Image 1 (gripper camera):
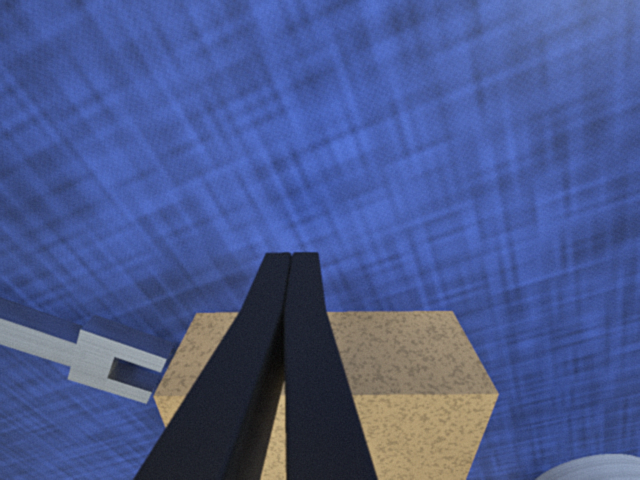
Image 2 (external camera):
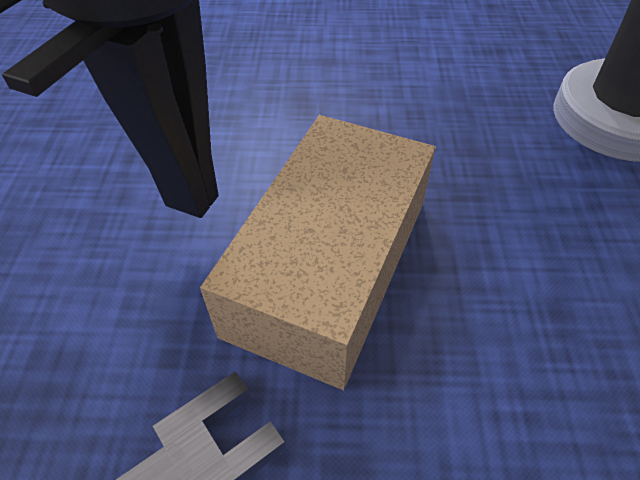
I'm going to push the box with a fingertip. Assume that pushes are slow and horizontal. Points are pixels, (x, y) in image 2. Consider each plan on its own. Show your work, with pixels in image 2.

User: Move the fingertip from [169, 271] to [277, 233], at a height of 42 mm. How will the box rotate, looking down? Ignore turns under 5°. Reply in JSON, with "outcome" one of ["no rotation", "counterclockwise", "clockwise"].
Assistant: Center of mass: [330, 238]
The line of the push goes through the center of mass.
The fingertip meets that side 48° from head-on, so it slides along it, and the force ends up right of the center of mass.
That turns it counterclockwise.
Answer: {"outcome": "counterclockwise"}

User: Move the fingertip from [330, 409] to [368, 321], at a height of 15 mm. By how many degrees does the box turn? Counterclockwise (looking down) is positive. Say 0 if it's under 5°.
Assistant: Center of mass: [330, 238]
Looking along the push, its line passes 34 mm right of the center of mass.
Pushing on the right turns it counterclockwise.
Answer: 13
